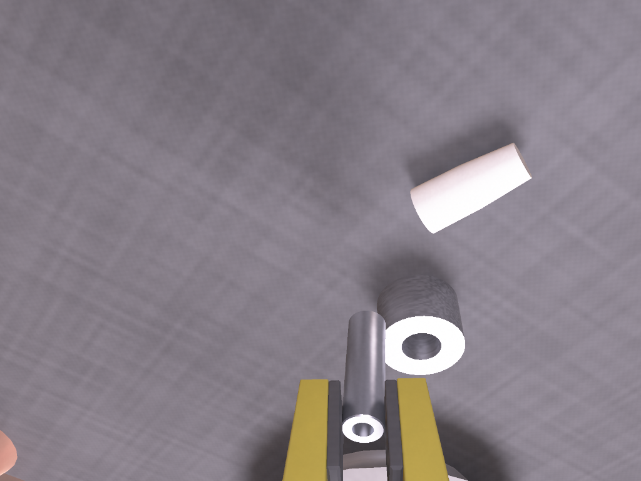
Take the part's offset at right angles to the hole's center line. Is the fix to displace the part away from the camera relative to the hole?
Yes

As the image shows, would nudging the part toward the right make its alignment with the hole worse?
No

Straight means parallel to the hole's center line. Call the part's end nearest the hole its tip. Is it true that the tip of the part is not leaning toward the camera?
Yes

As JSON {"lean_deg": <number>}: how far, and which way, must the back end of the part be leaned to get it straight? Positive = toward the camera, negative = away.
{"lean_deg": -2.6}

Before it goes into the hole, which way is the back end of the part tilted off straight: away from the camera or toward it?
The back end is tilted 2.6° toward the camera.

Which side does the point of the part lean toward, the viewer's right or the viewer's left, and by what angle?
The viewer's right, 2.1°

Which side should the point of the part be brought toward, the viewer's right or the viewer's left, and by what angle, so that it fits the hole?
The viewer's left, 2.1°
